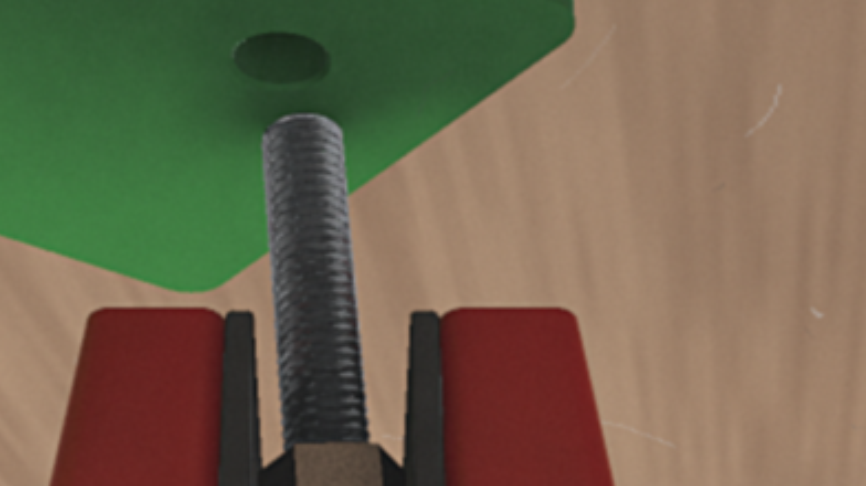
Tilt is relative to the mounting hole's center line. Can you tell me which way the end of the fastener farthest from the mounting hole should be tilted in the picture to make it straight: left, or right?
Left
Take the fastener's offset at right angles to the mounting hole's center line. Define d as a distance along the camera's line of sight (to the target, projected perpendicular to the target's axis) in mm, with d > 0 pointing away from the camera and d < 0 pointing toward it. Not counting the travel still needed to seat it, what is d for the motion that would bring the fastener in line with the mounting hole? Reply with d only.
-6.8
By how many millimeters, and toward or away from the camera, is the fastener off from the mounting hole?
6.8 mm away from the camera.
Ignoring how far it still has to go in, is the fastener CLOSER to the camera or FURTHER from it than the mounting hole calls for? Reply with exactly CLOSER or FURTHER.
FURTHER
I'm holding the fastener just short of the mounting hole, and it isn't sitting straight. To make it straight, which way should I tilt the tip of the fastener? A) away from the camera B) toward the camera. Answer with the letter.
B
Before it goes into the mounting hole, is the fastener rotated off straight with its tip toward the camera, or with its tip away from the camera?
It's rotated with its tip away from the camera.
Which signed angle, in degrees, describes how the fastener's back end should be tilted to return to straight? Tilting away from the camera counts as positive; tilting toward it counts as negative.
+5°
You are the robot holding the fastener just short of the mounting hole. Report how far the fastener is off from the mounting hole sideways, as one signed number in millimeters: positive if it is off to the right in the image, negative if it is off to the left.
+1.6 mm
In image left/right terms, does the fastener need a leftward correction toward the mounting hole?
Yes
